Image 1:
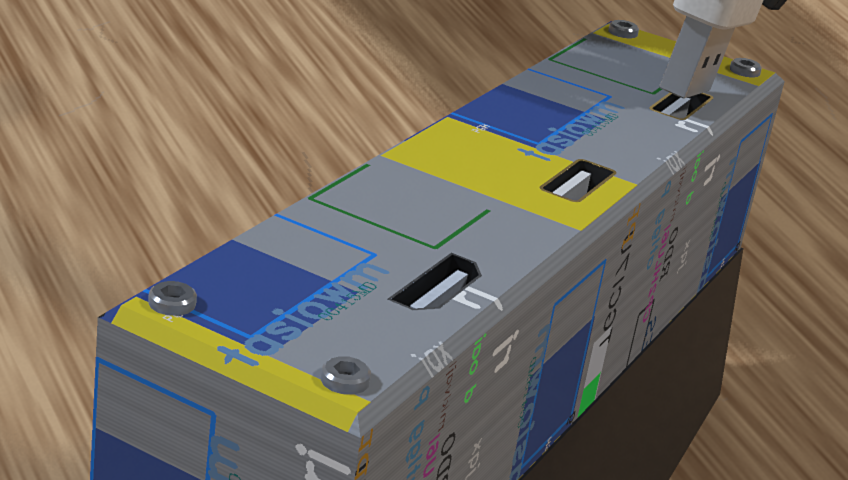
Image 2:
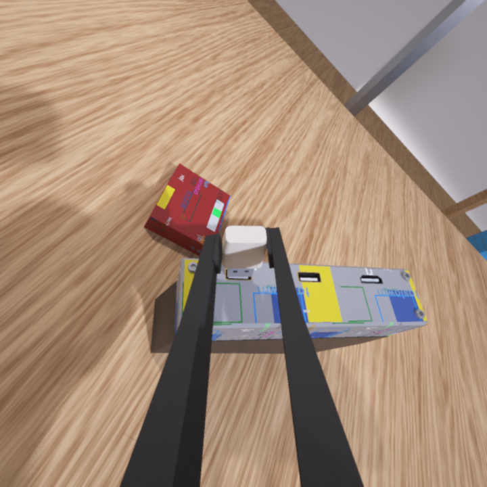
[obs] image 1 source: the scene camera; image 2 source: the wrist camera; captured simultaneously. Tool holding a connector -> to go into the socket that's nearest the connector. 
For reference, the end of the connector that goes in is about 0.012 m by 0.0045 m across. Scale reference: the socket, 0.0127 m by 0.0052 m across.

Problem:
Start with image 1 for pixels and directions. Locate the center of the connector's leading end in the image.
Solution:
(684, 89)
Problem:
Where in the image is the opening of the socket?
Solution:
(681, 102)
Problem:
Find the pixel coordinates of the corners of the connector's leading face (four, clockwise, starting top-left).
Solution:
(657, 87), (684, 80), (710, 91), (684, 99)
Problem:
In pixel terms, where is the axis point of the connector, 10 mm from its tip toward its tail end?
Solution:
(708, 28)
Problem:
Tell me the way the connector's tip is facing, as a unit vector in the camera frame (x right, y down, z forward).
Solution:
[-0.30, 0.88, 0.36]
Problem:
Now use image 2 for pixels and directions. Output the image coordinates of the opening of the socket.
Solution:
(238, 274)
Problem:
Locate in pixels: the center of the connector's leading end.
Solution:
(239, 272)
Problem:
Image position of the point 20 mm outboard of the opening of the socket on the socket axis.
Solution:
(250, 256)
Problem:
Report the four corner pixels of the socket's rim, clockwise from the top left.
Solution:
(225, 269), (250, 270), (251, 279), (226, 279)
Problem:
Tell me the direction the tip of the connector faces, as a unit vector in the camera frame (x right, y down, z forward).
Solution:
[-0.09, 0.56, 0.83]
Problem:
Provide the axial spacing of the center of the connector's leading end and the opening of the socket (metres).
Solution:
0.0022 m
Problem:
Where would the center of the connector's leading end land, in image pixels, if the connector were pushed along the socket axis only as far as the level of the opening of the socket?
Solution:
(238, 274)
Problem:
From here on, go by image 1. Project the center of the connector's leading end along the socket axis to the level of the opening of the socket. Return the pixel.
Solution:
(681, 102)
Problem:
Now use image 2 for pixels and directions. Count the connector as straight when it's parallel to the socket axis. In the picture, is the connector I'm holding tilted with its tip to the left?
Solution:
No
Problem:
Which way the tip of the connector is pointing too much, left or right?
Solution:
It points too much to the right.
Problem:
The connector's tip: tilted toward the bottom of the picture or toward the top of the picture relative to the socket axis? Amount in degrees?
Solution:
down, 5 degrees
